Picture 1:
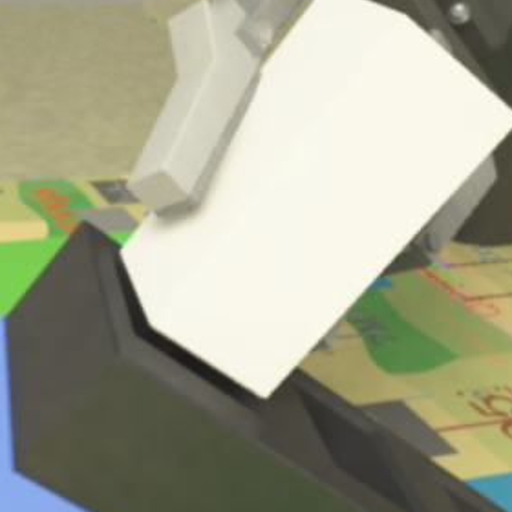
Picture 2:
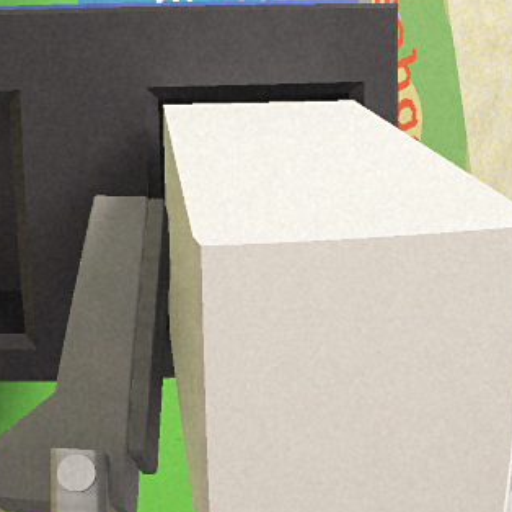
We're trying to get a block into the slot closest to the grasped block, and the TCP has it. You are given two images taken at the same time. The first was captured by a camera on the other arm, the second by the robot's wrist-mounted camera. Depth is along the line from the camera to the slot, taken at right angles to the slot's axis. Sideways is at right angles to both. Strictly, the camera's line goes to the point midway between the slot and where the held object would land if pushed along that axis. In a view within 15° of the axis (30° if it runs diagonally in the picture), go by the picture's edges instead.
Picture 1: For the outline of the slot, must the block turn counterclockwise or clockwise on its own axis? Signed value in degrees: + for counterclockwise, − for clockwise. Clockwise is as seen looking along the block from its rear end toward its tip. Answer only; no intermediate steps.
1
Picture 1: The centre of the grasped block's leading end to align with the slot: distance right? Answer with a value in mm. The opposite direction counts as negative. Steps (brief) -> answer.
Tip at (187, 322), slot at (183, 327)
Gap along the axis ≈ 1.3 mm
Pushed straight in, it lands at (183, 327)
Its miss has a component of 0.2 px right
Scale that way ≈ 4.78 px/mm
Offset = 0.2 / 4.78 = 0.0 mm
Answer: 0.0
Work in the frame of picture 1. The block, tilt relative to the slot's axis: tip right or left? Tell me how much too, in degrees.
Right, 2°
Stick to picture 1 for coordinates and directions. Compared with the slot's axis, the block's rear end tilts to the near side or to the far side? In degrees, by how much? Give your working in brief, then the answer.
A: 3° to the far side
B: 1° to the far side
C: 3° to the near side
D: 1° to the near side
If it were straight, the block would be seen about 75° from end-on
It's seen about 78° from end-on
Its rear end leans 78 - 75 = 3° to the far side, so its tip points to the near side
Answer: A
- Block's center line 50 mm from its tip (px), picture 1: (355, 122)
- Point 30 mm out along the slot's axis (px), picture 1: (283, 216)
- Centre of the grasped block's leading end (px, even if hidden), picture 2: (259, 218)
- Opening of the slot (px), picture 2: (258, 216)
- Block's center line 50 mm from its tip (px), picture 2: (328, 352)
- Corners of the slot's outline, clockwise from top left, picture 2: (158, 99), (352, 94), (352, 322), (167, 334)
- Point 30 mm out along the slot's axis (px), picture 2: (288, 270)
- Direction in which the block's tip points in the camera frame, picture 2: [-0.17, -0.11, 0.98]
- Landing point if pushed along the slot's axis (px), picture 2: (258, 216)
